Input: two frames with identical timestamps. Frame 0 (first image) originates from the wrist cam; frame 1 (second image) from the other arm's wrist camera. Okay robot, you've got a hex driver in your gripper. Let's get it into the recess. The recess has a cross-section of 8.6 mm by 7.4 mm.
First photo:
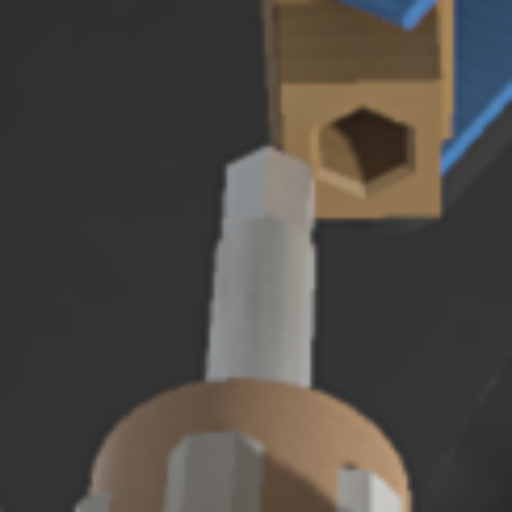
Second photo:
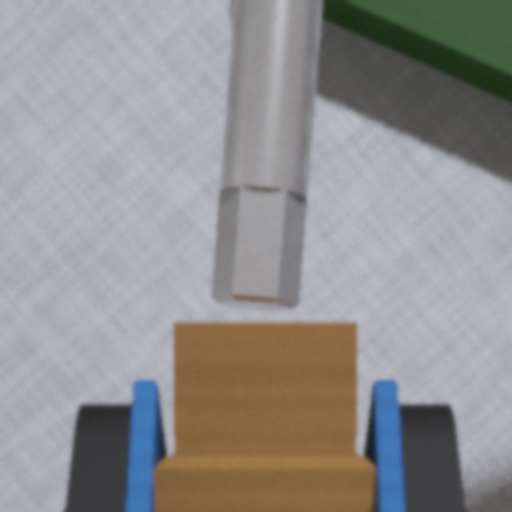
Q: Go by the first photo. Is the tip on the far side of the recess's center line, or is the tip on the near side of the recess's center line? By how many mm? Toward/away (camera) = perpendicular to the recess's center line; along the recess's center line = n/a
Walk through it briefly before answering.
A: The first photo: tip at (270, 182), recess at (363, 152)
The second photo: tip at (254, 306), recess at (265, 326)
Let g be the gap along the axis, d the offset away from the first photo's camera, and s the offset to the right in the first photo
s ≈ -7.9 mm
In the first photo it looks 2.2 mm out along the axis: 0.65 g + 0.76 d + 0.02 s = 2.2
In the second photo it looks 1.9 mm out along the axis: 1.0 g + 0.06 s = 1.9
Solving: g = 2.4 mm, d = 1.1 mm
=> far side, 1.1 mm

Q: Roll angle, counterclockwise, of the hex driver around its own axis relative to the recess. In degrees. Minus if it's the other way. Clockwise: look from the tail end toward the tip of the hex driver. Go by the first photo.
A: 0

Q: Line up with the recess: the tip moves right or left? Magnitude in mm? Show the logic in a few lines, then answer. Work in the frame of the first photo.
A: Tip at (270, 182), recess at (363, 152)
Gap along the axis ≈ 2.4 mm
Pushed straight in, it lands at (270, 163)
Its miss has a component of 92.9 px left
Scale that way ≈ 11.71 px/mm
Offset = 92.9 / 11.71 = 7.9 mm
=> right, 7.9 mm

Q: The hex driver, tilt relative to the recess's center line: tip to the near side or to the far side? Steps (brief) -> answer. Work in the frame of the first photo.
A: If it were straight, the hex driver would be seen about 42° from end-on
It's seen about 37° from end-on
Its tail end leans 42 - 37 = 5° to the near side, so its tip points to the far side
=> far side

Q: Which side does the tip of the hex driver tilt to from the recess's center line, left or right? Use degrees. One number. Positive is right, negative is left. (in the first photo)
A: 2

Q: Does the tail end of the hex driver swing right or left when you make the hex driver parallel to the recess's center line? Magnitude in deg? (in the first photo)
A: right, 2°
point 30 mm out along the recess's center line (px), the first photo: (373, 408)
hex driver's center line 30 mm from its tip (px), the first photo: (255, 421)
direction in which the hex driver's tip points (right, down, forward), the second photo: [-0.08, 1.00, 0.04]
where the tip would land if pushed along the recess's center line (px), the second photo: (254, 331)
